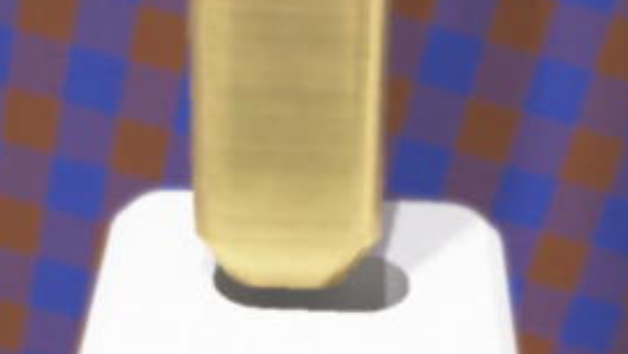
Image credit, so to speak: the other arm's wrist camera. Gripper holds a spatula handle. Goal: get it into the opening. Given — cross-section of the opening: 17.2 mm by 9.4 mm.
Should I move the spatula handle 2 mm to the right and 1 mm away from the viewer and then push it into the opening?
Not yet. Swing the spatula handle's back end 13° toward the viewer, pivoting on its leading end. Then make that move, and guide it straight in.

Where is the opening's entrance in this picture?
(312, 281)

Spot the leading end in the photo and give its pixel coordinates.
(286, 277)

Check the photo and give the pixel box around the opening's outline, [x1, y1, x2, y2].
[212, 250, 410, 313]

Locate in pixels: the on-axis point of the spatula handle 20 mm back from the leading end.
(289, 35)

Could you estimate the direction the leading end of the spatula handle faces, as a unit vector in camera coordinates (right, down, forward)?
[-0.05, 0.87, 0.48]

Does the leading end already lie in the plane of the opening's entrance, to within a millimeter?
Yes

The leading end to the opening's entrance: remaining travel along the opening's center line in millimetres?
1 mm

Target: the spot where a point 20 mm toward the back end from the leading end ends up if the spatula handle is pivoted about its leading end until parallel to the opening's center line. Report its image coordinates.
(288, 54)

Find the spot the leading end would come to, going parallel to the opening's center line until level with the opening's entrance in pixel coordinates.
(286, 284)
